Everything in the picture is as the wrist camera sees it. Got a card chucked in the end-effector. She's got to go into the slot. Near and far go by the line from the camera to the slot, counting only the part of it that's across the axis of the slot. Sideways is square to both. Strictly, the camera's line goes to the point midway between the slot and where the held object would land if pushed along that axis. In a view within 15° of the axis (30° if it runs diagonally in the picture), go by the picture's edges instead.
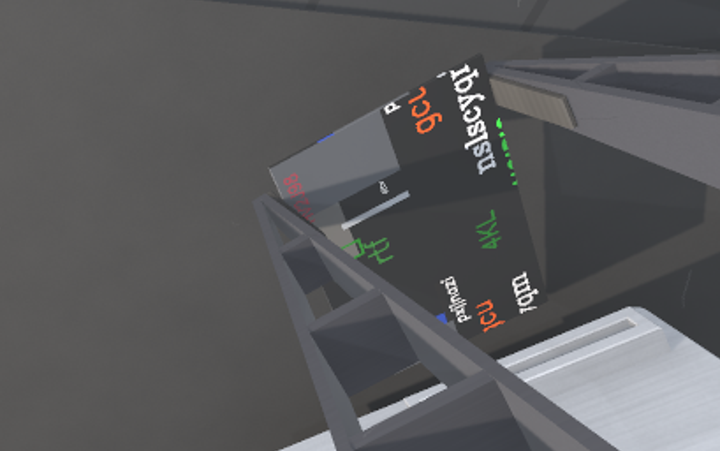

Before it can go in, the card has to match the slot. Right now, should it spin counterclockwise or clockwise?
clockwise
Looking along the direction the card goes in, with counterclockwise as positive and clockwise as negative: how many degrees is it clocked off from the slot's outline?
6°
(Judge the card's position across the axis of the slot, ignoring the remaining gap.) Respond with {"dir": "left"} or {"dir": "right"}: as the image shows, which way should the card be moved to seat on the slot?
{"dir": "right"}
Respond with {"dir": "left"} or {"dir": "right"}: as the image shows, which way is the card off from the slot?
{"dir": "left"}
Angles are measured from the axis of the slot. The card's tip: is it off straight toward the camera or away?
Away, by 5°.
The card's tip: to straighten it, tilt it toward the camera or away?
Toward, by 5°.
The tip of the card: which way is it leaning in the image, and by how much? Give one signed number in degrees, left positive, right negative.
5°
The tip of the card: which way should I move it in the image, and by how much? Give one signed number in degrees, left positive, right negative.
-5°
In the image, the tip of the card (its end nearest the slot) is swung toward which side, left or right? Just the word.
left
